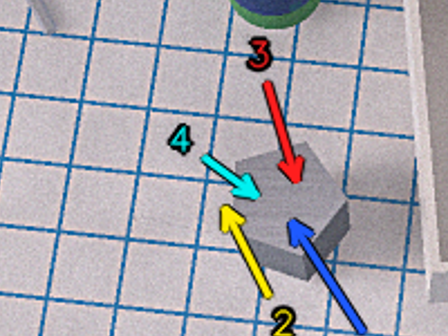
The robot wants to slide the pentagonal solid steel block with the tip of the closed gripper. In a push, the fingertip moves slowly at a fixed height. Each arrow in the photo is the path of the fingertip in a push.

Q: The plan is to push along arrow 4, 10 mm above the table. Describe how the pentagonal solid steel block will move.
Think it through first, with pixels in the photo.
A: The push goes from [205, 158] to [254, 194].
In the photo, it goes mostly right.
The center of mass is at [288, 213]. Projected to the push's height, it's at [290, 220].
The push's line passes through the center of mass.
Pushing right, through the center of mass, slides it with almost no turn.
Answer: It slides along with almost no turn.
